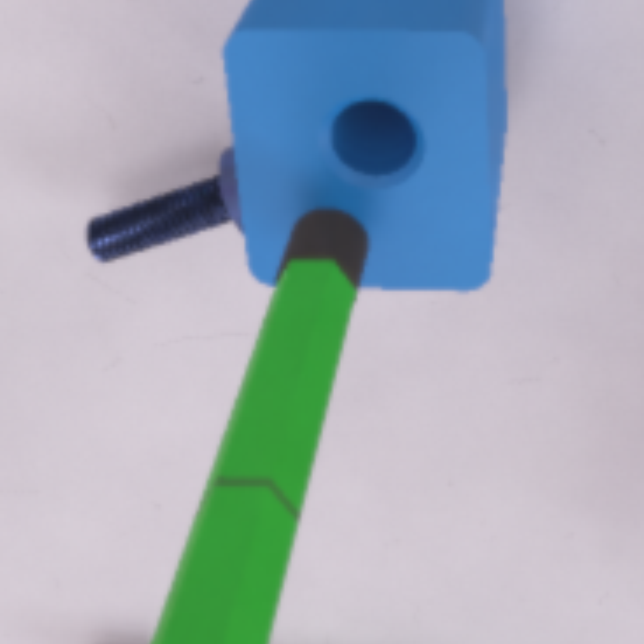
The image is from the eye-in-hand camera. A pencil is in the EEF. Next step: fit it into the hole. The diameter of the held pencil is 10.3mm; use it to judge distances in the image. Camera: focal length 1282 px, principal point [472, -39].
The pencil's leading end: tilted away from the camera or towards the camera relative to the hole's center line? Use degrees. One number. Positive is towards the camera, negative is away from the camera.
0
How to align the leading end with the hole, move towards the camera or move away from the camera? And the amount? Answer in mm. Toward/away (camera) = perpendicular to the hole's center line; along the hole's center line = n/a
towards, 14 mm
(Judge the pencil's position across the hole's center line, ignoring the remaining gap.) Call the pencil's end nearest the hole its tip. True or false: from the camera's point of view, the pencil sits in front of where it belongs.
False
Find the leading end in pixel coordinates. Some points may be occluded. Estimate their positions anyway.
[331, 237]
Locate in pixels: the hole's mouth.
[371, 143]
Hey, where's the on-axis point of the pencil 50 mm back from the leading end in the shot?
[239, 545]
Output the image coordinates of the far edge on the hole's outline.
[360, 179]
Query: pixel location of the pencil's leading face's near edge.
[339, 211]
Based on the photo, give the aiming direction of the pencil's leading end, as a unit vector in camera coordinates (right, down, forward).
[0.07, -0.38, 0.92]
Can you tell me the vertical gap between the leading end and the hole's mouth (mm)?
2 mm
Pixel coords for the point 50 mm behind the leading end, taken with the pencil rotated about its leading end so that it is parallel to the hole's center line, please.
[235, 545]
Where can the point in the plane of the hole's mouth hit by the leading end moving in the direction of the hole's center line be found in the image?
[333, 229]
